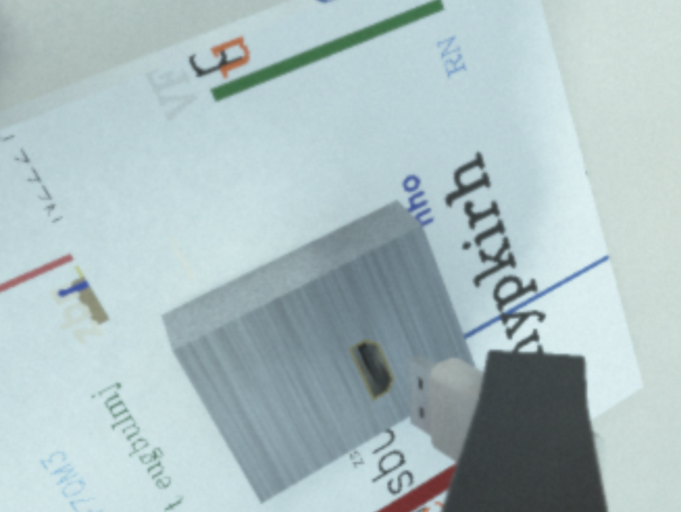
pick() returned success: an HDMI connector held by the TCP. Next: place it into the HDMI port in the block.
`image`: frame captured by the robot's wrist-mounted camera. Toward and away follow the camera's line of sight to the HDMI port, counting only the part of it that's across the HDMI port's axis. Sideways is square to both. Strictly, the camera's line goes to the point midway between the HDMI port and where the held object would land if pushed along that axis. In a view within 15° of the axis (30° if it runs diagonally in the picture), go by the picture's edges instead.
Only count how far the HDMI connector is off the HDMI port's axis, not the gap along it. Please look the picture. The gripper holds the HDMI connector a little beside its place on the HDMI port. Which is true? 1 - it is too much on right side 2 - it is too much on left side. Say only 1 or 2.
1

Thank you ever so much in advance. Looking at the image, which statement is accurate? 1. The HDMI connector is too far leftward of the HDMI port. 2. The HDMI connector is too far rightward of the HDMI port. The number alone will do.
2

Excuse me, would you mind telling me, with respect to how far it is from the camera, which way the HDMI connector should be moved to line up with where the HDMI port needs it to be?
Farther from the camera

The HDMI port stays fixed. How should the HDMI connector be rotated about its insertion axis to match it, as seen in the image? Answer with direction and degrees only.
counterclockwise 20 degrees

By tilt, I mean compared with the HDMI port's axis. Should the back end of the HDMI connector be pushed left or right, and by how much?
Left, 15°

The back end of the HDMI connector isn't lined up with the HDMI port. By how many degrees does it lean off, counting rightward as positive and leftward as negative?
+15°

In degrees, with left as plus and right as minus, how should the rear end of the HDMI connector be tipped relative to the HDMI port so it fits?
+15°
